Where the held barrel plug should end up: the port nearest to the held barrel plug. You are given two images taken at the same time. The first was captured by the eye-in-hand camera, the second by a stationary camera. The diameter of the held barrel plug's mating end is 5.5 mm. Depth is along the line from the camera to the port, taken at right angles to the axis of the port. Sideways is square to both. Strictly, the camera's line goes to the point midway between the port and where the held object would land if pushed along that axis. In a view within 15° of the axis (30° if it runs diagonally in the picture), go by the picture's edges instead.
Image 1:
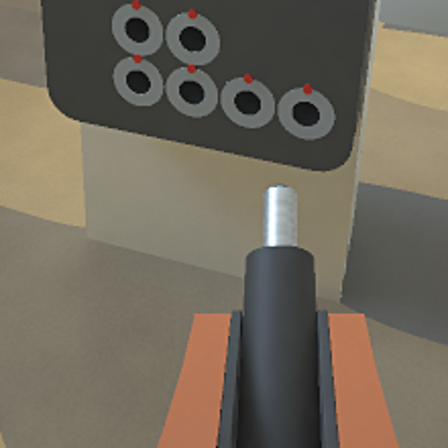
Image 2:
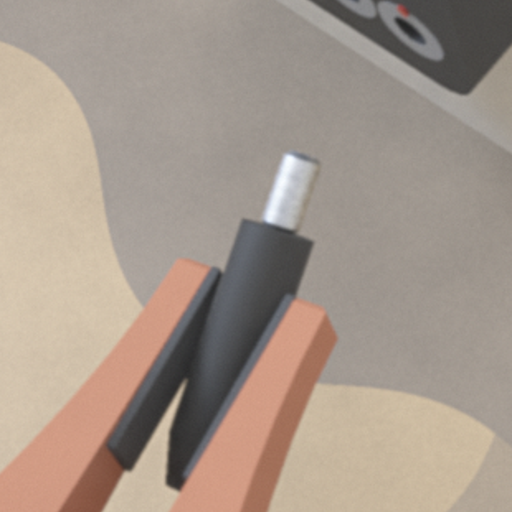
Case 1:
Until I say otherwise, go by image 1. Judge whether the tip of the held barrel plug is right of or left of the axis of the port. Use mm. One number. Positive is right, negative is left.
0
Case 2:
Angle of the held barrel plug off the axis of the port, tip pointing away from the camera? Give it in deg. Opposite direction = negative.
-20
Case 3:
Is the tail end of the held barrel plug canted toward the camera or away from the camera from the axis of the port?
away
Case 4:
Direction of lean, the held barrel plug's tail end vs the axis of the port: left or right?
right
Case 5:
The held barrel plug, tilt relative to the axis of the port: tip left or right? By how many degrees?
left, 19°
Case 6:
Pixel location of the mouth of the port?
(305, 113)
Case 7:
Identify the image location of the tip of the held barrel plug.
(280, 190)
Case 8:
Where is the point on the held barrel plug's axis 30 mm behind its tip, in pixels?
(279, 418)
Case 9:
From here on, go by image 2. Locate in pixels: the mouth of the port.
(410, 30)
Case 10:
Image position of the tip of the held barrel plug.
(304, 154)
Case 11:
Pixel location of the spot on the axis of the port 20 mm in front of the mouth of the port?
(318, 134)
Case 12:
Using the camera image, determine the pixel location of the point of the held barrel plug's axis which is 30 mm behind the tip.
(233, 362)
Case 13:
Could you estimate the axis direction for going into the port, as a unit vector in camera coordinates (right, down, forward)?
[0.59, -0.72, 0.36]
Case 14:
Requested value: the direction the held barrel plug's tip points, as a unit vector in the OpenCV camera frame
[0.31, -0.95, 0.06]
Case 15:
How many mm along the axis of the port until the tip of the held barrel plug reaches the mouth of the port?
24 mm
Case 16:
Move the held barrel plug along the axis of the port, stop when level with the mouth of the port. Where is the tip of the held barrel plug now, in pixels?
(413, 32)
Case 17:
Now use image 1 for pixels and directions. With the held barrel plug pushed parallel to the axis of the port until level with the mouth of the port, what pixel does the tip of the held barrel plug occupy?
(308, 113)
